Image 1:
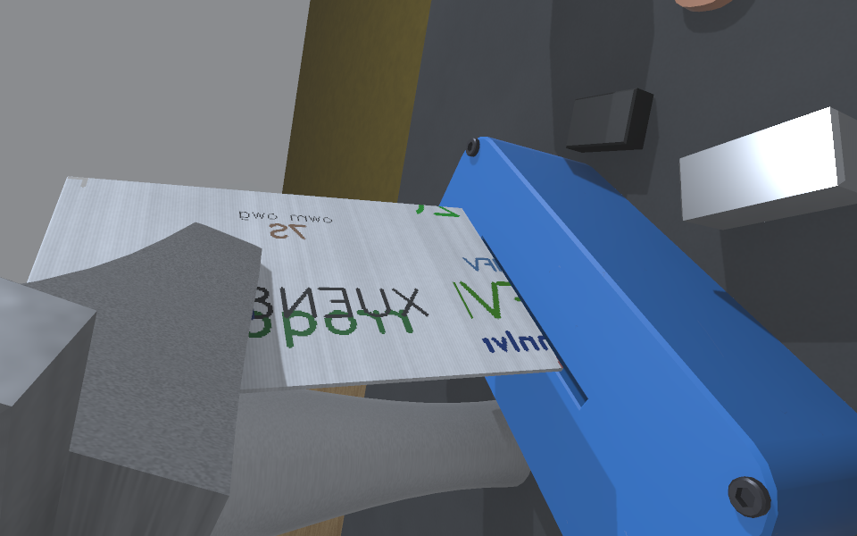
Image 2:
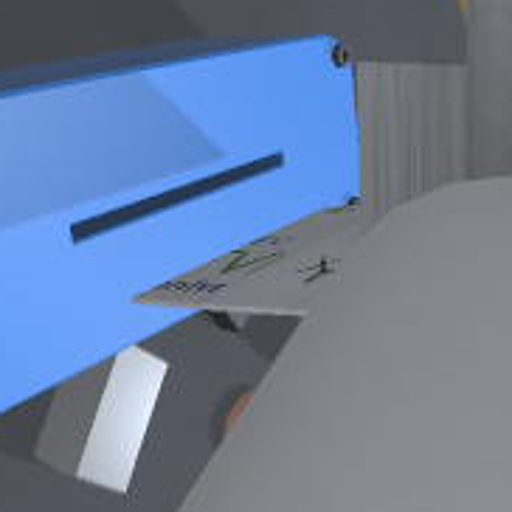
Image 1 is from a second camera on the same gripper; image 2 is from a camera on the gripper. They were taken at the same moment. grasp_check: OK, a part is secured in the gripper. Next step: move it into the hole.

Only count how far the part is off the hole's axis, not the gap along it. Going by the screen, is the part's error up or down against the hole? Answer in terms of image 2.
The error is down on the screen.
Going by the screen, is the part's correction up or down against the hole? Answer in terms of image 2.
The correction is up on the screen.
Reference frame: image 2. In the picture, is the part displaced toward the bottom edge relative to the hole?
Yes
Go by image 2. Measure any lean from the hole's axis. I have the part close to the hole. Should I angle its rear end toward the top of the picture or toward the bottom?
Bottom
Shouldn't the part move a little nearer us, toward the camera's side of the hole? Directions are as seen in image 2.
Yes
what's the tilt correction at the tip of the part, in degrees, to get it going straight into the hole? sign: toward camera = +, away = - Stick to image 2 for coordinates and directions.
+2°
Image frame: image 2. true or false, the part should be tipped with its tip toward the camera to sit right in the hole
true
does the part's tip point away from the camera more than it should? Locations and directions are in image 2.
yes
